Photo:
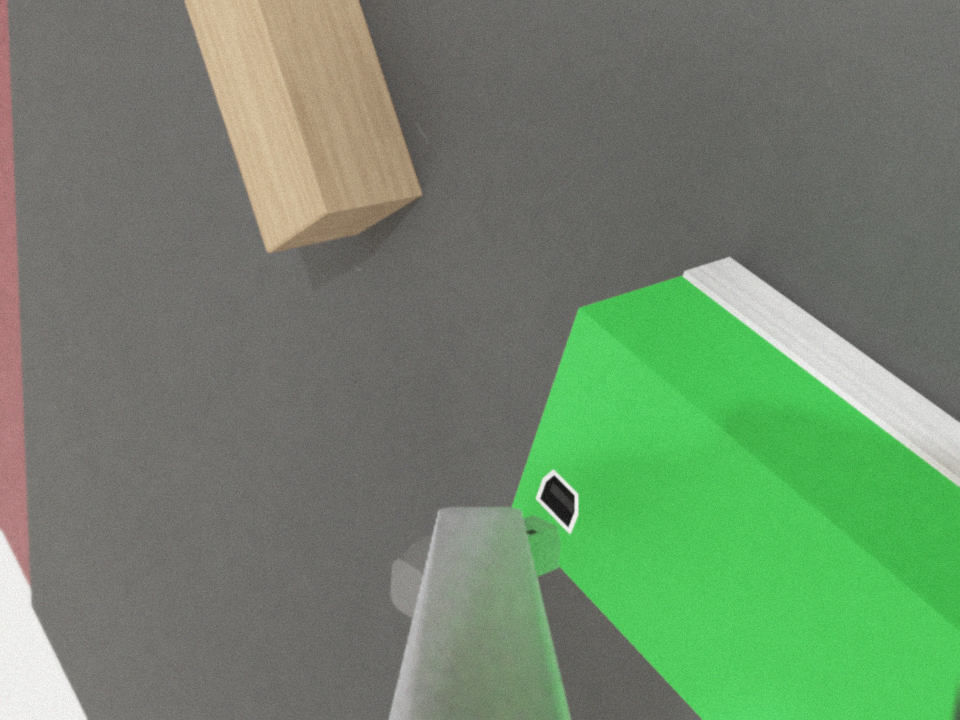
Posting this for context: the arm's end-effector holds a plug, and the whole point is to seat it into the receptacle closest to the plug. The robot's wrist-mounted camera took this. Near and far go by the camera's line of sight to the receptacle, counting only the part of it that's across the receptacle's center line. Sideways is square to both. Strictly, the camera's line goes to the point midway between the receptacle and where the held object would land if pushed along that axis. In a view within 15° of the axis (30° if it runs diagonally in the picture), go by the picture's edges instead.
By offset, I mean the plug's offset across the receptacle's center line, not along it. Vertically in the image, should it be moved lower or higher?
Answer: Higher

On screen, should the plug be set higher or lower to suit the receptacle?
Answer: higher

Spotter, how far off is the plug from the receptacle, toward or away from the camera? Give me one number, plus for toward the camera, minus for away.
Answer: +4.3 mm

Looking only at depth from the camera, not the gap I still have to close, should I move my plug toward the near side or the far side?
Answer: Toward the far side.

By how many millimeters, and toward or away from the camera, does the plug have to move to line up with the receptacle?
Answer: 4.3 mm away from the camera.

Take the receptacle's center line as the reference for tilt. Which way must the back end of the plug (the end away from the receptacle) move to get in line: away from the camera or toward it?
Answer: Away from the camera

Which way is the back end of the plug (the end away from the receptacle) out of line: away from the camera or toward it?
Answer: Toward it

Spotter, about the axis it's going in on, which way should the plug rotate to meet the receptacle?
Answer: Clockwise

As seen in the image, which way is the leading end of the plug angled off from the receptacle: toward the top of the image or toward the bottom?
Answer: bottom

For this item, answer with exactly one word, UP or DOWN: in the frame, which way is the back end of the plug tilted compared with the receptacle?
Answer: UP

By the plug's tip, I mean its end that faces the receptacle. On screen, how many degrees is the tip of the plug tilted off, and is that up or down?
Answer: 4°, down
